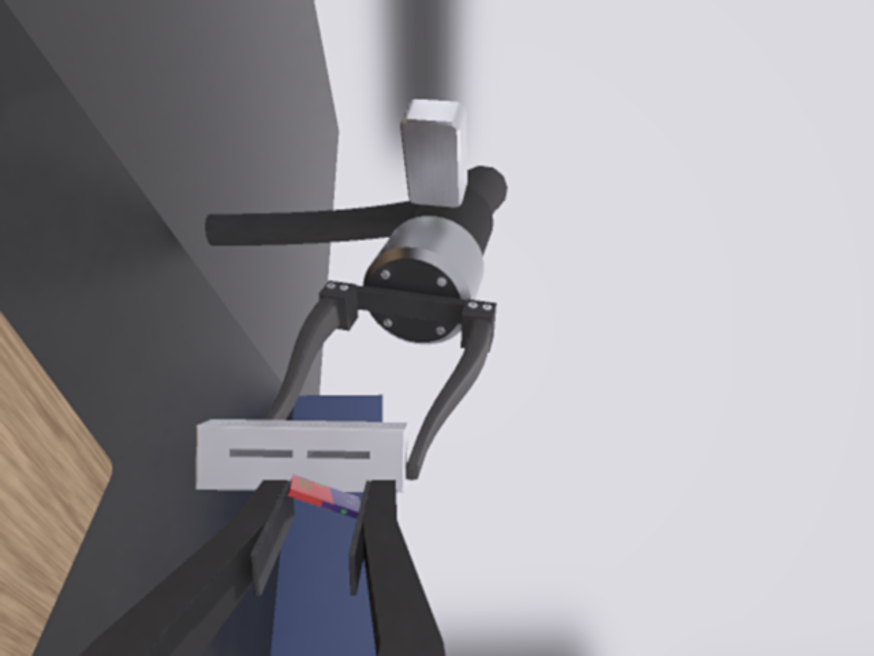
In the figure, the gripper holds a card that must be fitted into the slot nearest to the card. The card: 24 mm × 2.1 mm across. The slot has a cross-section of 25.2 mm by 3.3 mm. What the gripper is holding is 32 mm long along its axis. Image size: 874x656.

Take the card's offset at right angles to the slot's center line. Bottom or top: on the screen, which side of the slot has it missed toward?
bottom

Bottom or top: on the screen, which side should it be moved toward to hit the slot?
top

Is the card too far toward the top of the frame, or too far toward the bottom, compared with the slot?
Too far toward the bottom

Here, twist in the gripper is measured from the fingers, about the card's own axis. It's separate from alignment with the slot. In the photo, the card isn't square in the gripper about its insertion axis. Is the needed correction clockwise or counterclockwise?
Counterclockwise

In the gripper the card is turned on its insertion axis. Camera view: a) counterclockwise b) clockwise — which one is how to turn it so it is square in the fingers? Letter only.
a

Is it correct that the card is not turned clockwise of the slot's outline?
No

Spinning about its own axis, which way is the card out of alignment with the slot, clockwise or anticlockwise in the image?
It's out clockwise.

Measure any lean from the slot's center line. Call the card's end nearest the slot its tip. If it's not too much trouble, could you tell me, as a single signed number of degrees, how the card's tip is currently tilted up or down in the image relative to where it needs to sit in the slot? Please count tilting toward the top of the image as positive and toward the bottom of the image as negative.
-7°

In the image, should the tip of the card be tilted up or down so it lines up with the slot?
up

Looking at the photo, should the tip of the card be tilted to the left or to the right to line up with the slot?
To the right.

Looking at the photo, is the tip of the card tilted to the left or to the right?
To the left.

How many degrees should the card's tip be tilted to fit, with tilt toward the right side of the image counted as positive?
13°
